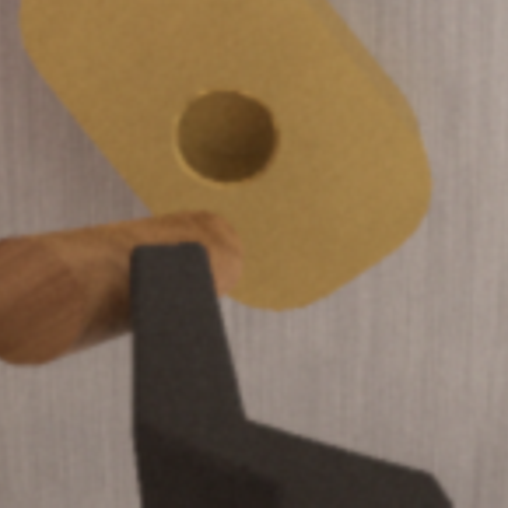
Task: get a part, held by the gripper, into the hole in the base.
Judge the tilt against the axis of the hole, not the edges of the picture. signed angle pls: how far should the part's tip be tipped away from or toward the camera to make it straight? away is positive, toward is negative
-11°
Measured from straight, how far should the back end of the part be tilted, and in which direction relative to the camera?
11°, away from the camera
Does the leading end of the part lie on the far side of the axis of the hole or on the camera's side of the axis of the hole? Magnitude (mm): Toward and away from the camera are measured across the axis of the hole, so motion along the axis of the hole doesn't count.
9.8 mm to the far side
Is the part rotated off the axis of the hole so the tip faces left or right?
right
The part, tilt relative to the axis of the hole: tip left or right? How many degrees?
17° right
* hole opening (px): (225, 138)
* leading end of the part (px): (197, 256)
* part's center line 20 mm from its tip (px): (134, 273)
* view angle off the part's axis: 21°
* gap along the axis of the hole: 21.2 mm
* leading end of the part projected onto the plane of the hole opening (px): (214, 201)
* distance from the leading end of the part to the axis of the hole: 9.8 mm
